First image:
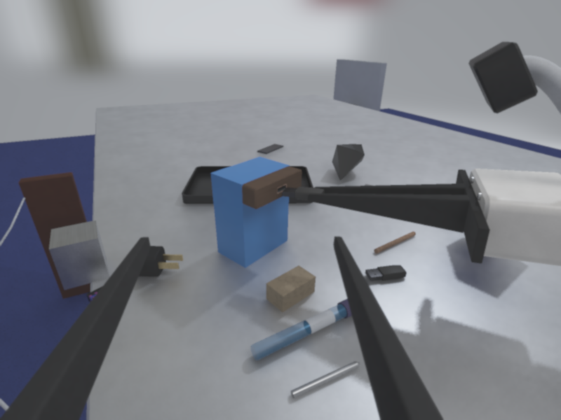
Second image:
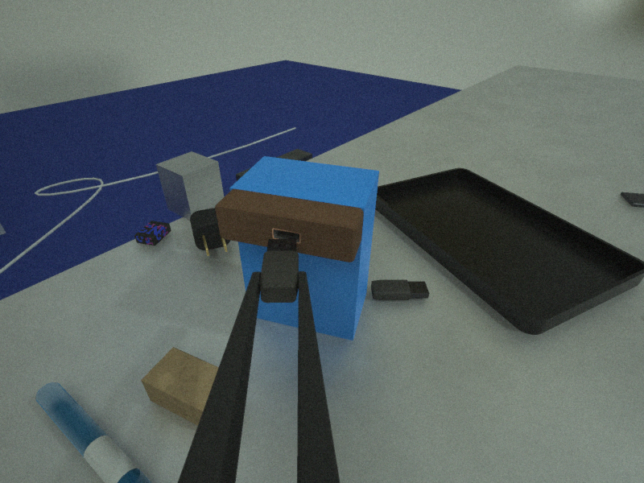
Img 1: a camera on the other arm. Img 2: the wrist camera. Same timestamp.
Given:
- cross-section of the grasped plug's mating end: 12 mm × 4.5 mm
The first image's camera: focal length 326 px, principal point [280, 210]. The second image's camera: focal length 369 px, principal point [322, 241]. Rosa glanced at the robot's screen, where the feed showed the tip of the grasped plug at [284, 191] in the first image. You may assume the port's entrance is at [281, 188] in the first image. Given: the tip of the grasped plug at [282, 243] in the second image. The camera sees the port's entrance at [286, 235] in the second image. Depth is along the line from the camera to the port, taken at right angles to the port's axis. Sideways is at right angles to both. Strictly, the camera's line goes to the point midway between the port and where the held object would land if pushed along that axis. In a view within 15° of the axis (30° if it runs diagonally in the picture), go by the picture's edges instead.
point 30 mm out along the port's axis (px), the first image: [308, 198]
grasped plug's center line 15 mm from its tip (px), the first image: [300, 193]
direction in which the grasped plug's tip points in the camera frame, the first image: [-0.93, -0.10, 0.35]
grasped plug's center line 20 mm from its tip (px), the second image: [280, 269]
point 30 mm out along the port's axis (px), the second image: [257, 279]
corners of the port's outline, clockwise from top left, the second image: [273, 229], [299, 233], [299, 242], [273, 237]
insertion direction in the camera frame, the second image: [0.28, -0.56, 0.78]
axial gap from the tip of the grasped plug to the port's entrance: 3 mm
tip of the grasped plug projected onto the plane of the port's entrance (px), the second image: [285, 238]
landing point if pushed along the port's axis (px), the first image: [281, 190]
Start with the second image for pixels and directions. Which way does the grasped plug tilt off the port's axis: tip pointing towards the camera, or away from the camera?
away
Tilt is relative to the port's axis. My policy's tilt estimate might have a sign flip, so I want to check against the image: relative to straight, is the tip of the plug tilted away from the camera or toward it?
The tip is tilted away from the camera.
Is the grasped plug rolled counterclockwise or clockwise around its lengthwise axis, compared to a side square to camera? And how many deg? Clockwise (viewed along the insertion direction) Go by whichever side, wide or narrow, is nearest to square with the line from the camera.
5.2 degrees counterclockwise
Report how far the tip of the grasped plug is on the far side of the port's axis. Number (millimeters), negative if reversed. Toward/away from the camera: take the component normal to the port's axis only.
+2
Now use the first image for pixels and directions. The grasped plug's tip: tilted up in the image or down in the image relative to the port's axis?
down
